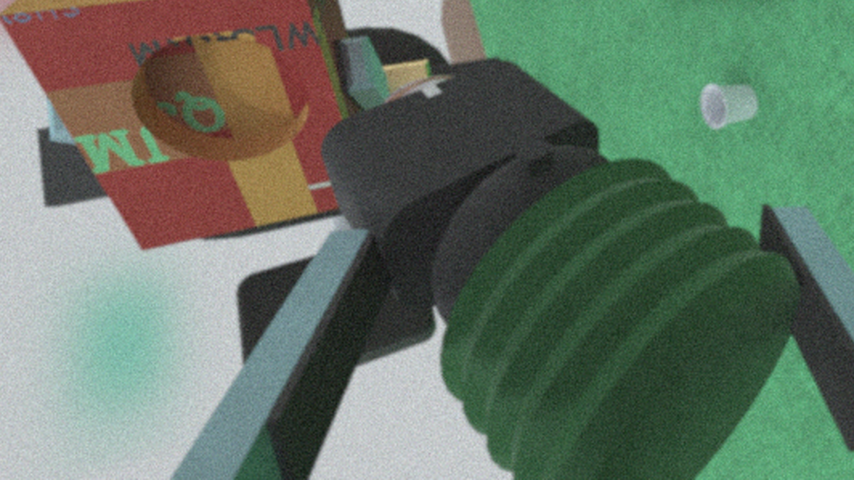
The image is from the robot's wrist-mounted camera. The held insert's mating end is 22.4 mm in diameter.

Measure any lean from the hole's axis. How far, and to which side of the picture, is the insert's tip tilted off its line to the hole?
20° to the left
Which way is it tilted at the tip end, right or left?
left
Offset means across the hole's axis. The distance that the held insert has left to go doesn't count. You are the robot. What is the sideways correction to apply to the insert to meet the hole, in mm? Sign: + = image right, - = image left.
-31.3 mm
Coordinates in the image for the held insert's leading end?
[419, 119]
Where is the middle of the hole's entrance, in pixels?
[225, 101]
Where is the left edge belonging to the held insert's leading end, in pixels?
[373, 125]
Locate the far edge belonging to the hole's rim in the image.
[225, 161]
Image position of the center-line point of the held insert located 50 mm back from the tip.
[584, 293]
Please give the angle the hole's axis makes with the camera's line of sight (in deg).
34°
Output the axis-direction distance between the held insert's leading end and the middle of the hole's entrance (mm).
5.1 mm
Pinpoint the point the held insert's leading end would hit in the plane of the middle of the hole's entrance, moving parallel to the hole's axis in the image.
[417, 105]
